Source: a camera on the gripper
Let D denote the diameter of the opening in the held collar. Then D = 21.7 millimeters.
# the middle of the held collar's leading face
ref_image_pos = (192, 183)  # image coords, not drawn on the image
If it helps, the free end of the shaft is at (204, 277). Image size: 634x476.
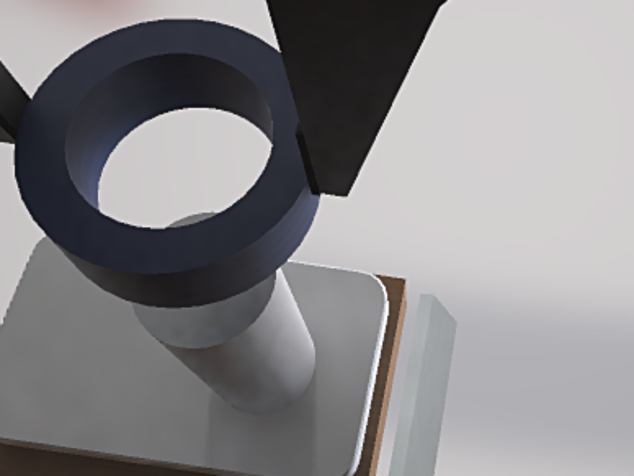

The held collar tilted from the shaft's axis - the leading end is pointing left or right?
left

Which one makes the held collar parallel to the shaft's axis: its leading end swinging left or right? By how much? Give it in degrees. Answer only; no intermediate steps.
right, 4°

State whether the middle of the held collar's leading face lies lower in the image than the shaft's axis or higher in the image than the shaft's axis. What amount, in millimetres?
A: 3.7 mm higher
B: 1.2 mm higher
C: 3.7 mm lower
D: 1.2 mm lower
A

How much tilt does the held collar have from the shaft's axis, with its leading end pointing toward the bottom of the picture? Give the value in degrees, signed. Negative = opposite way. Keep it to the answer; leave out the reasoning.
0

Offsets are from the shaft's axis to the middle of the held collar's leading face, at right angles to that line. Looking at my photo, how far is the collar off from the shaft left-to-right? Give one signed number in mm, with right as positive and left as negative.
+3.6 mm
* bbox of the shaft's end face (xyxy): [130, 212, 275, 348]
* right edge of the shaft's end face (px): (275, 279)
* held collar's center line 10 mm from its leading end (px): (176, 147)
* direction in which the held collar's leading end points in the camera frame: [-0.16, 0.46, 0.87]
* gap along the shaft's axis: 26.0 mm
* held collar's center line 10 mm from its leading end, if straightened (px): (171, 147)
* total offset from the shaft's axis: 5.2 mm
